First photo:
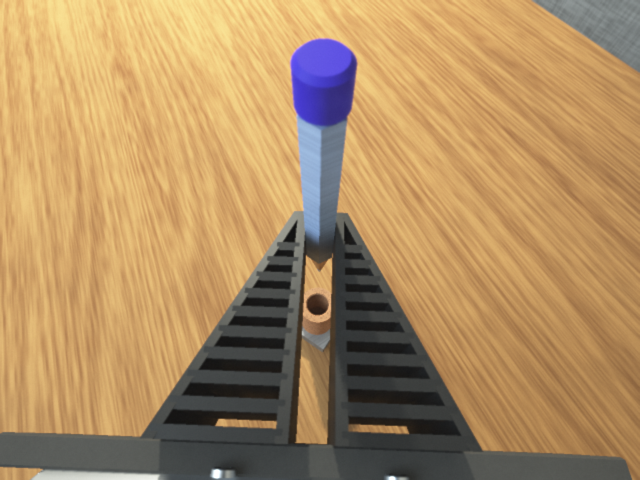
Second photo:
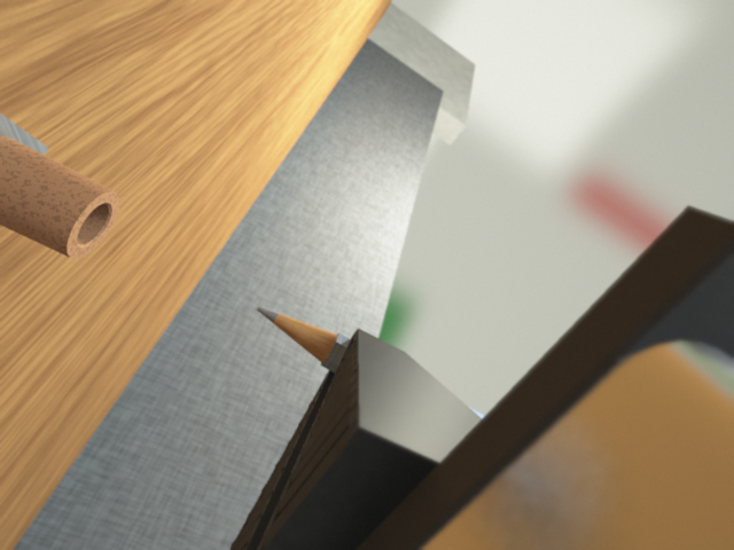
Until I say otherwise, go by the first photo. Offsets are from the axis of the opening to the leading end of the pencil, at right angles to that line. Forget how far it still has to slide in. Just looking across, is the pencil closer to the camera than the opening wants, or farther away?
closer
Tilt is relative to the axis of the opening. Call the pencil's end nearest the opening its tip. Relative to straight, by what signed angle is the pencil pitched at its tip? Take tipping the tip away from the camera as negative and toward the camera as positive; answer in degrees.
-7°
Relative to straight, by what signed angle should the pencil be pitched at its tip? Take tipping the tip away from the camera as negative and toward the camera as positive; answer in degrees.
+7°
